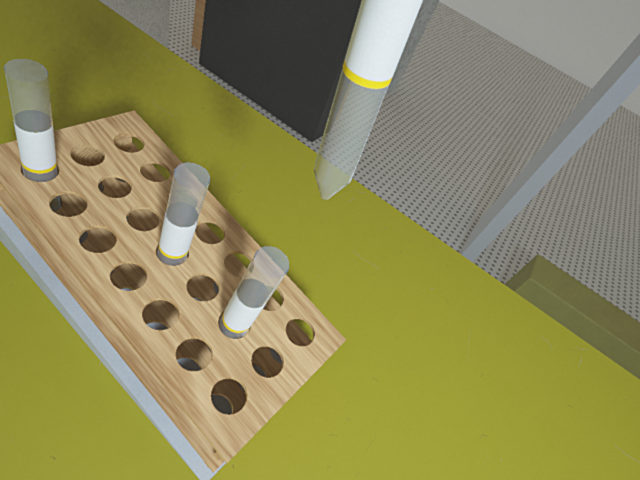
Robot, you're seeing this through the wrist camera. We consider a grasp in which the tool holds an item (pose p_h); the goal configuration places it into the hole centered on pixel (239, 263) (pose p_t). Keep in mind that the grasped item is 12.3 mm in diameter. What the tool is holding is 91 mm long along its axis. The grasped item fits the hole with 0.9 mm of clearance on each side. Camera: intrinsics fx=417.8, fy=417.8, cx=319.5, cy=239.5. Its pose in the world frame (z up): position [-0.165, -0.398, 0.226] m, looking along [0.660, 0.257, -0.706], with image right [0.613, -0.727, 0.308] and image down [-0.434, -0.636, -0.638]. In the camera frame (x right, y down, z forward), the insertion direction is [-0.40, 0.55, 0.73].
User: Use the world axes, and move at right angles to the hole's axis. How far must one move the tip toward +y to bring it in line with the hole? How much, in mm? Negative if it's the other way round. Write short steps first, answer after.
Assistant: Move to the right ≈ -16.0 mm, along [0.38, -0.92, -0.11]
Move away from the viewer ≈ 7.2 mm, along [0.92, 0.38, 0.05]
y: -16.0 × -0.92 + 7.2 × 0.38 = 17.5 mm
Final answer: +17.5
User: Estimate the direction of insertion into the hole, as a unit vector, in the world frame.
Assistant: [0.00, 0.12, -0.99]
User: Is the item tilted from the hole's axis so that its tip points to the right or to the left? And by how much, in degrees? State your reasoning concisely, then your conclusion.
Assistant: Tip at x=324, y=196
50 mm back along its center line: x=372, y=57
If it were straight, that would be at x=407, y=68
The difference has a component of 35.8 px to the left
At about 4.11 px/mm, that's 35.8 / 4.11 = 8.7 mm
Its back end leans asin(8.7 / 50) = 10° that way, so its tip points to the right
Final answer: right, 10°
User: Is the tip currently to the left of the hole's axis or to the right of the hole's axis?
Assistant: right
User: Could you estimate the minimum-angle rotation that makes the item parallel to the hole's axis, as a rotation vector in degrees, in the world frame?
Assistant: [8, 7, 1]
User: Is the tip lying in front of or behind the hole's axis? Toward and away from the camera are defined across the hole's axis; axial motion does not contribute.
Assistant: in front
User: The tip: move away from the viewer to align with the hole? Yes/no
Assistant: yes
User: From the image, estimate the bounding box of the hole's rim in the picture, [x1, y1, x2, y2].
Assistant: [224, 251, 253, 277]
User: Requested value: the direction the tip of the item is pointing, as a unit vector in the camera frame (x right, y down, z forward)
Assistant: [-0.22, 0.59, 0.78]
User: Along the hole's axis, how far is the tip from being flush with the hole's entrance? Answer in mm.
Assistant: 69.3 mm
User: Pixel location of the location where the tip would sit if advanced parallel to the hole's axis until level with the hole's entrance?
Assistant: x=263, y=292
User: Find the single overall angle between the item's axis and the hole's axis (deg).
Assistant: 11°
